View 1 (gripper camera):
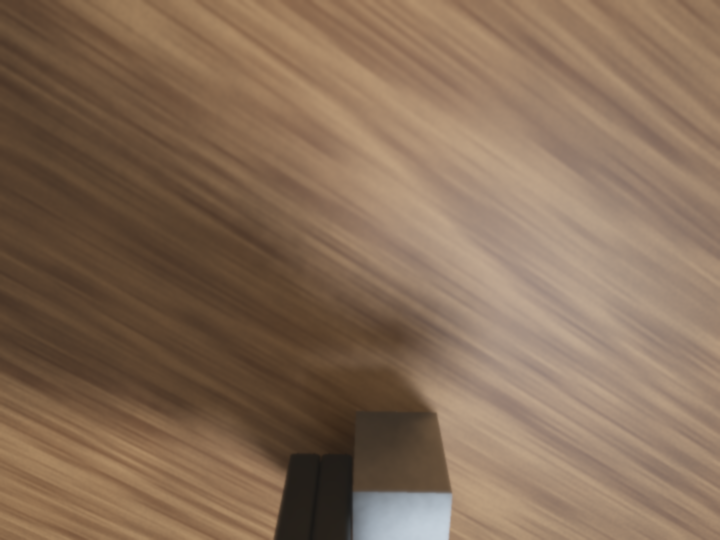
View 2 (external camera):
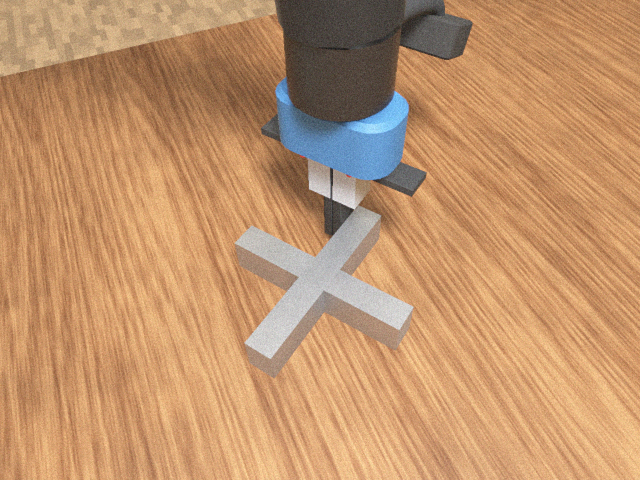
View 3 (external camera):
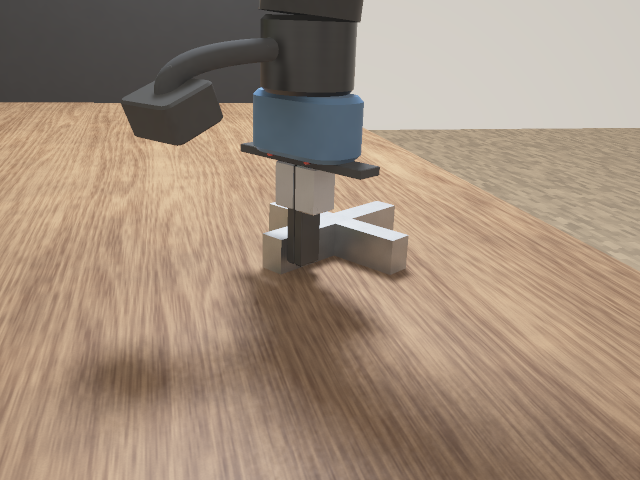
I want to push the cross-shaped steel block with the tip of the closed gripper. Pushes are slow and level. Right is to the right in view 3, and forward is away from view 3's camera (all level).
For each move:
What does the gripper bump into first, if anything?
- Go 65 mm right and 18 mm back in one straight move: Nothing
